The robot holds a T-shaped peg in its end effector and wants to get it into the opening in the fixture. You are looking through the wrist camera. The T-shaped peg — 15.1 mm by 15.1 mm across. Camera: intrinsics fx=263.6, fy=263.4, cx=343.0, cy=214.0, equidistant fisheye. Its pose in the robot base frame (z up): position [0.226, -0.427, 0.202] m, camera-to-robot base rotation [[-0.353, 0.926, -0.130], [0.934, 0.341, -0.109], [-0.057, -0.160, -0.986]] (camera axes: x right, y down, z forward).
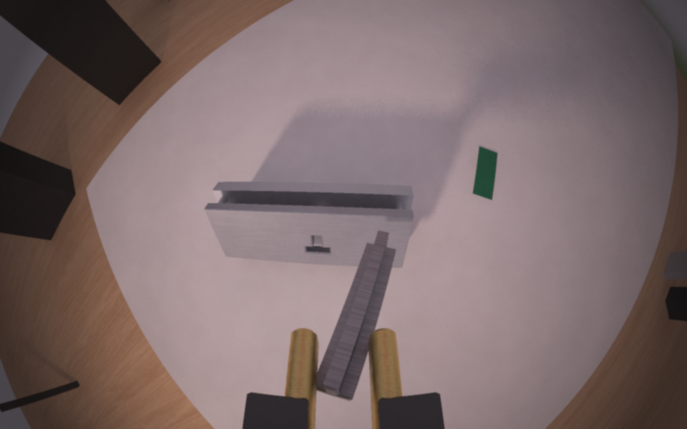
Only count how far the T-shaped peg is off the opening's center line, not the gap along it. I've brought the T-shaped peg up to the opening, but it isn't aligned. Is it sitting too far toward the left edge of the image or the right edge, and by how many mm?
The right edge, 35.5 mm
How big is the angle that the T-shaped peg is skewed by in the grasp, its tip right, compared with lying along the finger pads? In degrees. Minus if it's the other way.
18
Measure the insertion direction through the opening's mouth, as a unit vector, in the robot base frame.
[-0.73, -0.24, -0.64]
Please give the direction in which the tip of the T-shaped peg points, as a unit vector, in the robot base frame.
[-0.79, 0.00, -0.62]
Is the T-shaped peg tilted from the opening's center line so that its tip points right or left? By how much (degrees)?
14 deg right
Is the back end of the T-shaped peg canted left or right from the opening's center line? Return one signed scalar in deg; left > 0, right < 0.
14
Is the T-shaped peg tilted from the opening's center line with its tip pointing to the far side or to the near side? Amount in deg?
1 deg to the near side
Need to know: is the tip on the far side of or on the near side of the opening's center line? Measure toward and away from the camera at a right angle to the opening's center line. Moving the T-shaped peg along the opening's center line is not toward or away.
near side
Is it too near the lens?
Yes
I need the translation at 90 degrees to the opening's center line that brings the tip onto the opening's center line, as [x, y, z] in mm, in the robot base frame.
[27.7, -30.3, -20.1]
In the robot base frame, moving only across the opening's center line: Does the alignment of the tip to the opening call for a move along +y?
no
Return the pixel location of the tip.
[382, 241]
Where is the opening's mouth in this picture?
[317, 245]
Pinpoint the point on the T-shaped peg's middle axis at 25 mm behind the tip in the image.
[370, 281]
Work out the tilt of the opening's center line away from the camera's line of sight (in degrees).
48
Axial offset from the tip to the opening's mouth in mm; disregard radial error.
19.3 mm
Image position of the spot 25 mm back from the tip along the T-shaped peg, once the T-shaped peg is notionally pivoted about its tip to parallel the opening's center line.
[384, 283]
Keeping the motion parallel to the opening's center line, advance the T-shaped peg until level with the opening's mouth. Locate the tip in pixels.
[381, 215]
